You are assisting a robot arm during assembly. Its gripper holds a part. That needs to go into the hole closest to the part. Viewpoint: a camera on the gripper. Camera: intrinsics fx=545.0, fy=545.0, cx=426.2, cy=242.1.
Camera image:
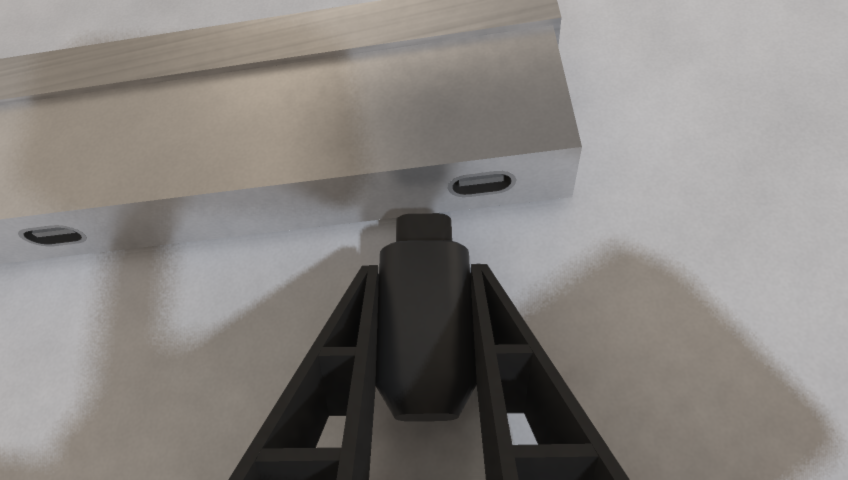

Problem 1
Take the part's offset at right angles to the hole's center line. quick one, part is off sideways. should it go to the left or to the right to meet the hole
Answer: to the right

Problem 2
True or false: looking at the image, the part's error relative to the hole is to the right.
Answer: False

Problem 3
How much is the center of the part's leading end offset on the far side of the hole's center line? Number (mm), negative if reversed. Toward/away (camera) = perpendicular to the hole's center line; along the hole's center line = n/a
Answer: 3

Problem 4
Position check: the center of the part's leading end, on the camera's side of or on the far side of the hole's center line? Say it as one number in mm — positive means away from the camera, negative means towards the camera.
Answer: 3

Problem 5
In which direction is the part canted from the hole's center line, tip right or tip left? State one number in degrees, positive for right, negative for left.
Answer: 2.3

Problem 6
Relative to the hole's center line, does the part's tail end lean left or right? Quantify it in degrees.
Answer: left, 2.3°

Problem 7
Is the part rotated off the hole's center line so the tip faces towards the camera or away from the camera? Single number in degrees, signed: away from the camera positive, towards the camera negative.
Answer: 1.1

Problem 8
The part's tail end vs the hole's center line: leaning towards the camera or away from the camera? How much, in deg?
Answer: towards, 1.1°

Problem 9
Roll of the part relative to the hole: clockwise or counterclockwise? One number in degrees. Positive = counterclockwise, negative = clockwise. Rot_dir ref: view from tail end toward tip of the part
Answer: -7.5

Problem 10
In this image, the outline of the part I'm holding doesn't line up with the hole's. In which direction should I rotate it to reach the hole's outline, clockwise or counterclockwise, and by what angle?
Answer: Counterclockwise, 7.5°.
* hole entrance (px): (481, 184)
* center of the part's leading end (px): (423, 220)
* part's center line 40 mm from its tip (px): (426, 401)
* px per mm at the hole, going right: 4.5
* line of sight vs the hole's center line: 56.4°
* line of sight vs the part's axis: 58.6°
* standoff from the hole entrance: 6 mm
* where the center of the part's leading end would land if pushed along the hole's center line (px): (422, 198)
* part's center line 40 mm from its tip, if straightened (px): (435, 401)
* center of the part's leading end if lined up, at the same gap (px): (484, 206)
